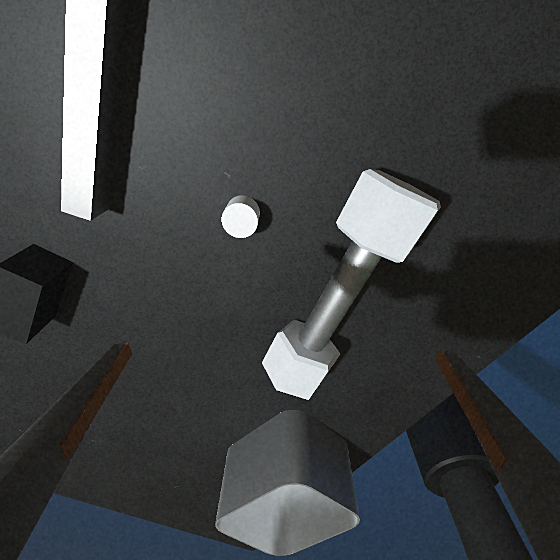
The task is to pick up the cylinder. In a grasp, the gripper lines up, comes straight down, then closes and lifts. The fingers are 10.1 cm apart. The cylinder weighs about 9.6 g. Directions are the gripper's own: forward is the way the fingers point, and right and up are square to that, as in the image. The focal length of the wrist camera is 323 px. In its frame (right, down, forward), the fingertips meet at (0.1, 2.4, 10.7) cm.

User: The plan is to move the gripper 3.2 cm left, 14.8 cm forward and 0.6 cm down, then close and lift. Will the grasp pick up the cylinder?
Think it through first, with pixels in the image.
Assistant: Open fingertips: (174, 217) and (310, 219)
Their height above the table: 1.2 cm
Way in: clear.
The fingers overlap it by 0.8 cm from their tips.
Width at the pads: 2.5 cm
Once gripped, the pads press on it head-on.
Weight: about 9.6 g
Center of mass: (241, 216), 0.1 cm horizontally from the middle of where it's gripped
The pads can hold that.
Answer: Yes

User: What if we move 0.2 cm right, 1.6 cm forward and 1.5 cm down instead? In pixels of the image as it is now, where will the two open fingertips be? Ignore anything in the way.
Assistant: (162, 350) and (416, 355)

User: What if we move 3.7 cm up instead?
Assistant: (101, 247) and (471, 253)
